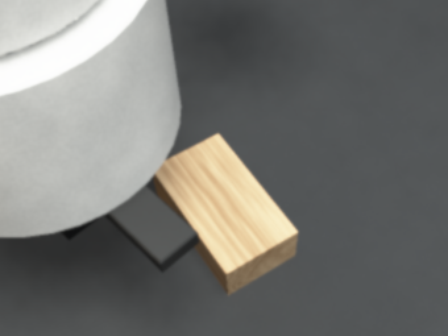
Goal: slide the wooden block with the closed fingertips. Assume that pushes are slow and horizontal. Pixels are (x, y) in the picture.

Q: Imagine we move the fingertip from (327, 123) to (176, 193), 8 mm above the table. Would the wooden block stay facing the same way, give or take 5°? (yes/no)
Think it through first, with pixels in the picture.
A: In the picture, it goes mostly left.
The center of mass is at (223, 211).
The push's line passes above the center of mass.
Pushing left, above the center of mass, turns it counterclockwise.
Answer: no
